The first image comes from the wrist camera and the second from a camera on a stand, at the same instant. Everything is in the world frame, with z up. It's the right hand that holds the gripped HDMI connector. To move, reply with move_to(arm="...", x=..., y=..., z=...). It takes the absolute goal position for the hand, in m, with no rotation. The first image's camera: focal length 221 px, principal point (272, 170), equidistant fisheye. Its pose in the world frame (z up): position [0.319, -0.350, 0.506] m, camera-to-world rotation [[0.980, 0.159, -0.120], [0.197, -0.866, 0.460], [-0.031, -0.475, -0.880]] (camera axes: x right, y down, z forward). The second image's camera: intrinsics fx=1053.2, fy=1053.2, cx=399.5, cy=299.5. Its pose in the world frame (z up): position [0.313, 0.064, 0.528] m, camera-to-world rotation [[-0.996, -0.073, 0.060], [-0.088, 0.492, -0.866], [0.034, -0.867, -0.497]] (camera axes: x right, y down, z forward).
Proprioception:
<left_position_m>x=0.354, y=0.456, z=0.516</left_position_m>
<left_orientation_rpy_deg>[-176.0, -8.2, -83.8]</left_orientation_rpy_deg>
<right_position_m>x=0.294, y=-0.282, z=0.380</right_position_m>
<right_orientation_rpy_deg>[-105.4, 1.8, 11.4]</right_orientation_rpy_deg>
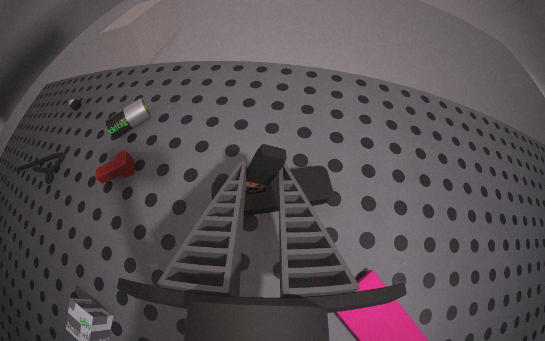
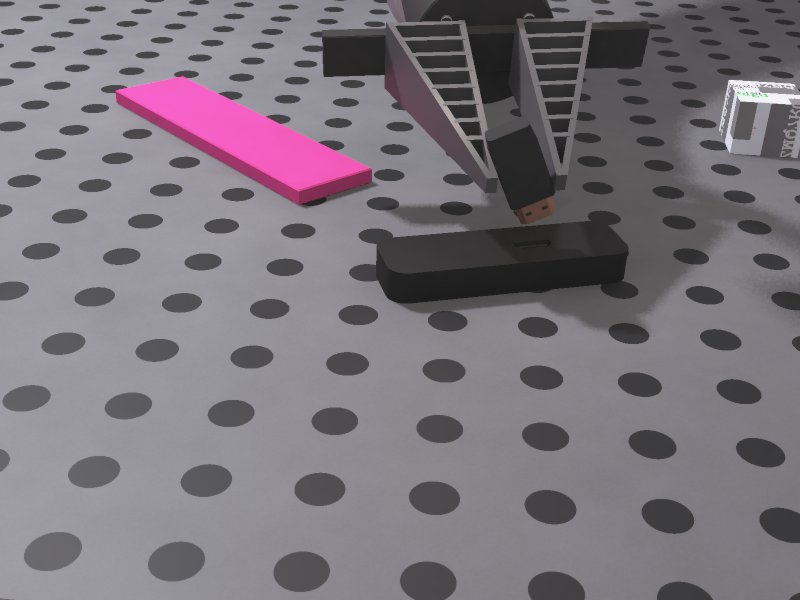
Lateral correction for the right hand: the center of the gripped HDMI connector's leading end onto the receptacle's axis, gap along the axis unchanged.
move_to(arm="right", x=0.295, y=-0.281, z=0.380)
